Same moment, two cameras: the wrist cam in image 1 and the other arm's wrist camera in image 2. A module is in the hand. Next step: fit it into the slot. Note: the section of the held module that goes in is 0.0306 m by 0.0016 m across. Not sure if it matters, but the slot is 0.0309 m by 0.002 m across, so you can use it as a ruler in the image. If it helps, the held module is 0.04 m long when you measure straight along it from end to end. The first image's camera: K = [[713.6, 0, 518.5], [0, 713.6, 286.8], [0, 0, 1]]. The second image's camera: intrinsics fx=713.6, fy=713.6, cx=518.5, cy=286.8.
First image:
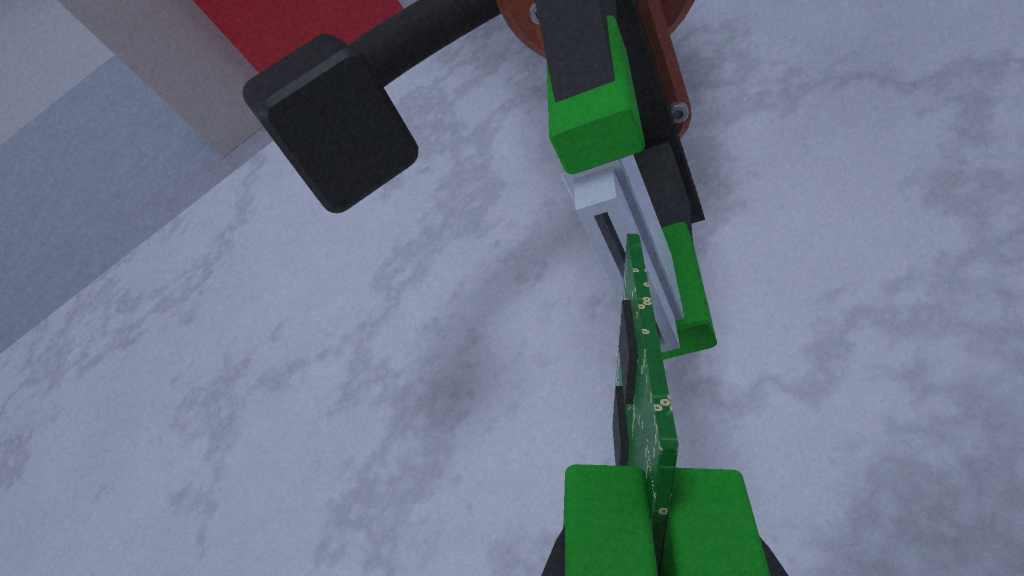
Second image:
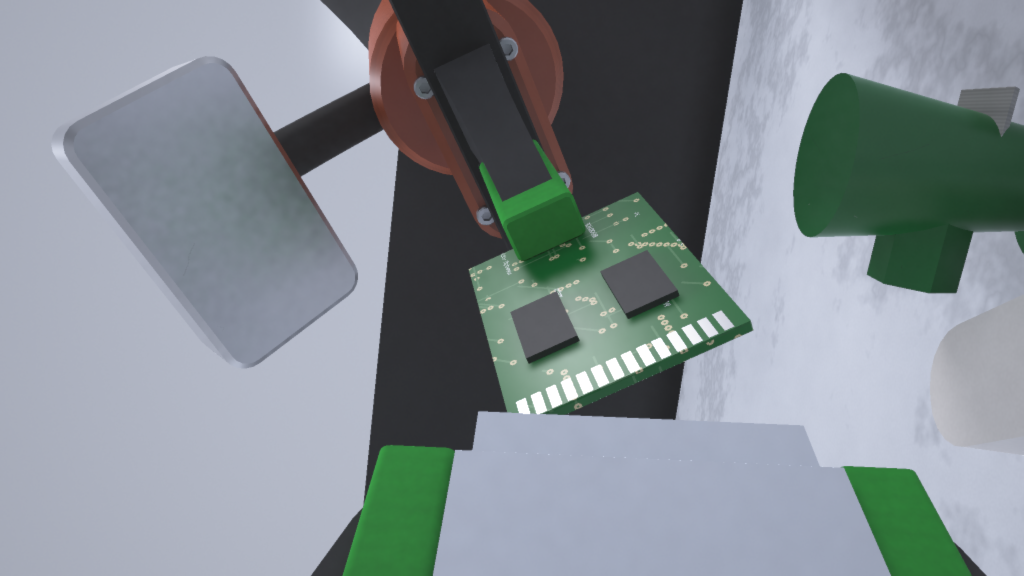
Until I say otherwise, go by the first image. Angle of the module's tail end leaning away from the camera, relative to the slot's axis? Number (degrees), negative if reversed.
-14
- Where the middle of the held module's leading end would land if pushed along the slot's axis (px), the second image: (638, 424)
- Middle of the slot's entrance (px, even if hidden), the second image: (636, 438)

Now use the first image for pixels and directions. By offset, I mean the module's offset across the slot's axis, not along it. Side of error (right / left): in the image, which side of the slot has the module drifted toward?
Left

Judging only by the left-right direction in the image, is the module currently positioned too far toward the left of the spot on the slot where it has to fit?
Yes
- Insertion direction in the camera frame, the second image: [-0.06, 0.54, -0.84]
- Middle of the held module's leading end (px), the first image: (625, 325)

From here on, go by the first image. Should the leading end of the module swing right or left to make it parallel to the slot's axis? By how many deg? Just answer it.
0 deg

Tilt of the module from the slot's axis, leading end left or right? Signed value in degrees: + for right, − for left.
0
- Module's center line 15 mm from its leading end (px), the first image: (633, 392)
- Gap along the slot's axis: 7 mm

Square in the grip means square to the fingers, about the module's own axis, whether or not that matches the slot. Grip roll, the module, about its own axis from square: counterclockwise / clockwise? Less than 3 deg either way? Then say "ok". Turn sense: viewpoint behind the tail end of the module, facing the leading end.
ok
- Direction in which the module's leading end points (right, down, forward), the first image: [0.06, -0.53, 0.85]

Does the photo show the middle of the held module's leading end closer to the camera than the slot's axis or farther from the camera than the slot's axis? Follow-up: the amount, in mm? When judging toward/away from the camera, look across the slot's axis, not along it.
0 mm

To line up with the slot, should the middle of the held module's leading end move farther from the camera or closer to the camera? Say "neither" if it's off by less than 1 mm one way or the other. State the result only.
neither
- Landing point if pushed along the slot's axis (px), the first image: (620, 289)
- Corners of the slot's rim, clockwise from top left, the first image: (593, 216), (607, 211), (665, 343), (654, 346)
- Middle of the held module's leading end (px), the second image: (632, 380)

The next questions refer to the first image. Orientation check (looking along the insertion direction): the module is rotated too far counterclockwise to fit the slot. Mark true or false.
False

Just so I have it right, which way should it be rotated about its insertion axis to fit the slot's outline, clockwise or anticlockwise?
Anticlockwise
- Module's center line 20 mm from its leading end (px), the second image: (587, 295)
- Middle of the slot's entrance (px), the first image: (633, 285)

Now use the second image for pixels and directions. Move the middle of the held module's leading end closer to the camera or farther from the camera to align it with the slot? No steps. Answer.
Farther

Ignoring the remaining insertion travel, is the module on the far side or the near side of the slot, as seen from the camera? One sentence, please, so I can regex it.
It is on the near side.

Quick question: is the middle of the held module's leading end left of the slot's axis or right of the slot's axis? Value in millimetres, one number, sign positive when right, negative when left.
0
